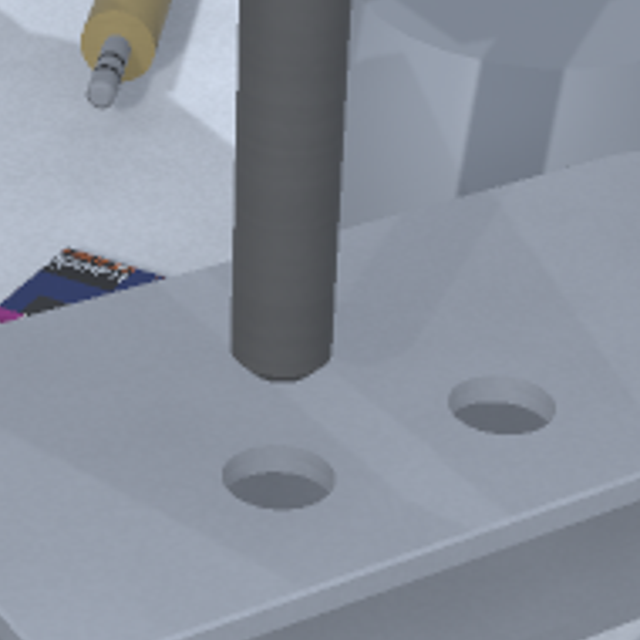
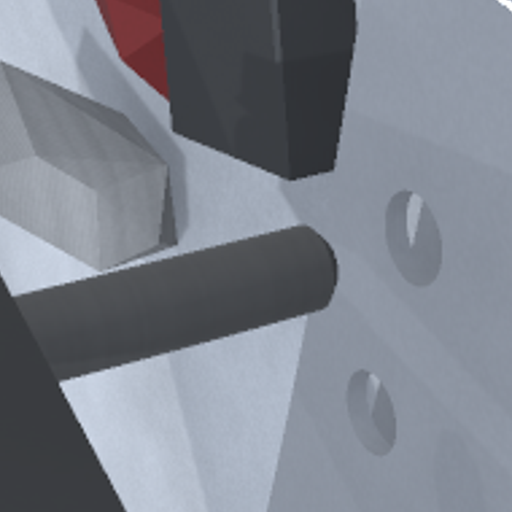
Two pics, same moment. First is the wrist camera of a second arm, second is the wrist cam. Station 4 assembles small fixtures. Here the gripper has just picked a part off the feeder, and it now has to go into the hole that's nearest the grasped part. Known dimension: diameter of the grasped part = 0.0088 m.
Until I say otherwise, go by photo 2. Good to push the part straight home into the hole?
Yes. It's lined up and straight, so slide it straight in.
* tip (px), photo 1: (280, 365)
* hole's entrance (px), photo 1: (278, 476)
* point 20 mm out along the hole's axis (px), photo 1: (286, 278)
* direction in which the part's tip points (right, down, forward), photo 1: [-0.07, 0.74, 0.67]
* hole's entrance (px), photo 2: (412, 239)
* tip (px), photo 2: (323, 264)
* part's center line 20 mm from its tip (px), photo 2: (146, 310)
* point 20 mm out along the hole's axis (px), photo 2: (249, 283)
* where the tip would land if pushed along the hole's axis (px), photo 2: (414, 239)
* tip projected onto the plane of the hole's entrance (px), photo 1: (276, 476)
